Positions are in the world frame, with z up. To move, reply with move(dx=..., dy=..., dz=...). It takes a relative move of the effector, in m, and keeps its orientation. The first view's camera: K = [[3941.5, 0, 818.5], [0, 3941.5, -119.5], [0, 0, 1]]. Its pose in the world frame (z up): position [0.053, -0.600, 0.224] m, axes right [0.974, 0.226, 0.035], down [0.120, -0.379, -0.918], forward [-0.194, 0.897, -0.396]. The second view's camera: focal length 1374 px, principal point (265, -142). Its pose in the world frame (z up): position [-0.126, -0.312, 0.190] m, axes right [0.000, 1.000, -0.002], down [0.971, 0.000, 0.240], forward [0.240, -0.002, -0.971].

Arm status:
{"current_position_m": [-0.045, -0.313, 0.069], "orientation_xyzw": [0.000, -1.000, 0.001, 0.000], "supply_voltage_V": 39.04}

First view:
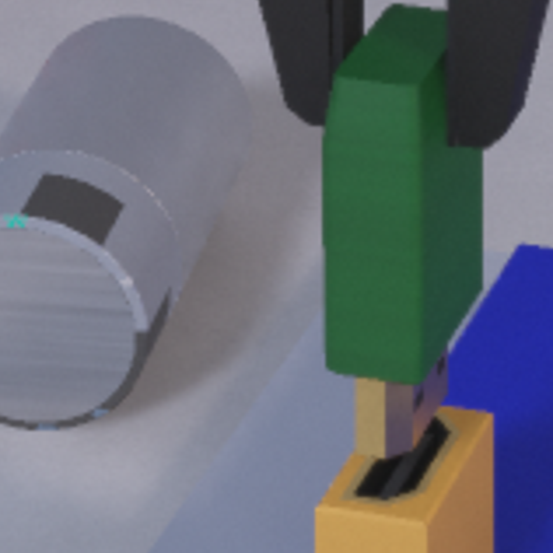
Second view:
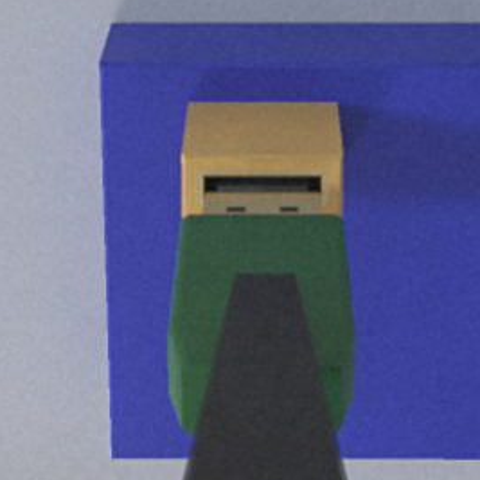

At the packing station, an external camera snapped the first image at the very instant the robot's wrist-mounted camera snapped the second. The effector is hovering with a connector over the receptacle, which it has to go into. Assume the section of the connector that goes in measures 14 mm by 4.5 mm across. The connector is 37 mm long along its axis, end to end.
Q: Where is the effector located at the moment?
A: [-0.045, -0.313, 0.069]

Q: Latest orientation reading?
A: [0.000, -1.000, 0.001, 0.000]
